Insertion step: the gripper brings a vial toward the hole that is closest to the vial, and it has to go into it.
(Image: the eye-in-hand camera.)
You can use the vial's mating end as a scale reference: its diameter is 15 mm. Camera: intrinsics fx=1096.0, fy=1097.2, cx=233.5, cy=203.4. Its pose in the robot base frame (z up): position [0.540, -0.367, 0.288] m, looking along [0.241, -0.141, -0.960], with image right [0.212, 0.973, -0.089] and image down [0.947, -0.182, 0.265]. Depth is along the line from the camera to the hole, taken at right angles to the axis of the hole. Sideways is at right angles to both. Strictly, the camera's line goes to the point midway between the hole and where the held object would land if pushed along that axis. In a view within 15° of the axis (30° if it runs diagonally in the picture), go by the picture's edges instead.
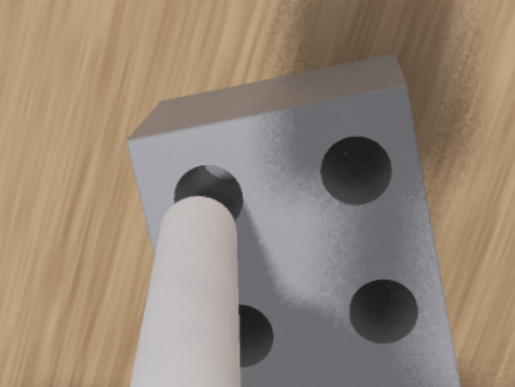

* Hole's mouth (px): (208, 198)
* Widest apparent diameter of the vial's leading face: 69 px
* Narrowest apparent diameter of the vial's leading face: 65 px
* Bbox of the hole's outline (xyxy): [174, 165, 243, 232]
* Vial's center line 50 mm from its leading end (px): (190, 333)
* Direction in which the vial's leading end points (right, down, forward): [-0.01, -0.29, 0.96]
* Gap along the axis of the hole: 31.9 mm
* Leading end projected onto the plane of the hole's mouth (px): (215, 190)
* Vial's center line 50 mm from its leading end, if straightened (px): (159, 326)
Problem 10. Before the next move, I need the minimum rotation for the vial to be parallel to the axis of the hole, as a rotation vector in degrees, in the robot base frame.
[5, -2, 0]
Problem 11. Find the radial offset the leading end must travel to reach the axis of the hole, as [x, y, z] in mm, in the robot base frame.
[1.6, -2.0, 0.0]
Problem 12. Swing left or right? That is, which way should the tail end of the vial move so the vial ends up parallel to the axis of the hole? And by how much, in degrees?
Left, 5 deg
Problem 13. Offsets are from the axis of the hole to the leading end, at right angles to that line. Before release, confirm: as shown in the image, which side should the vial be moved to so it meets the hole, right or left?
Left
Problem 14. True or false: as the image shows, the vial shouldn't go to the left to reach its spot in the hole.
False
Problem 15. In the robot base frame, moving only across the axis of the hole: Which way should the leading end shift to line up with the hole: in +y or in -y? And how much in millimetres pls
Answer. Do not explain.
-y, 2.0 mm
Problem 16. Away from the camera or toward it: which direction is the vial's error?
Toward the camera.
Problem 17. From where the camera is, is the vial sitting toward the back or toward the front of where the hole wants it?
front
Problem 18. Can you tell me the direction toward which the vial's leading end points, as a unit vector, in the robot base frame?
[-0.04, -0.09, -1.00]
